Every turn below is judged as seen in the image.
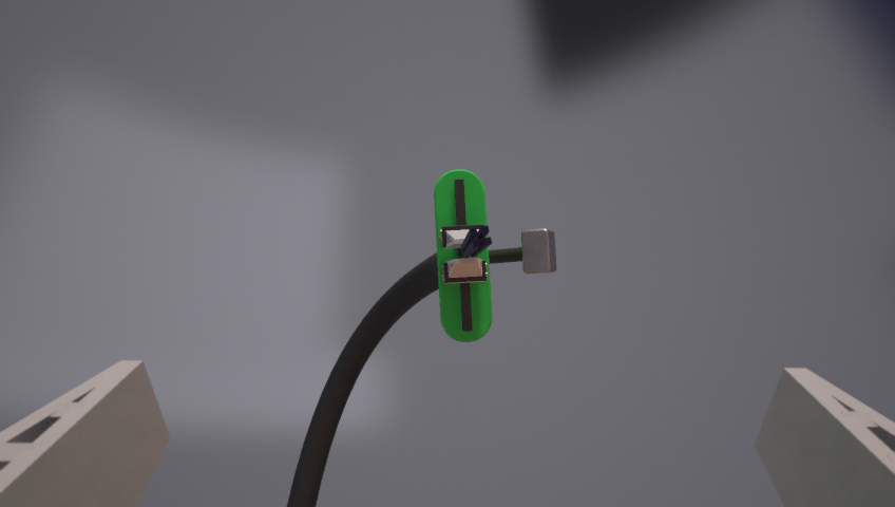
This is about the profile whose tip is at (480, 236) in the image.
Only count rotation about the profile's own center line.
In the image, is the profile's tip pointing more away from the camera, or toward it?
Toward
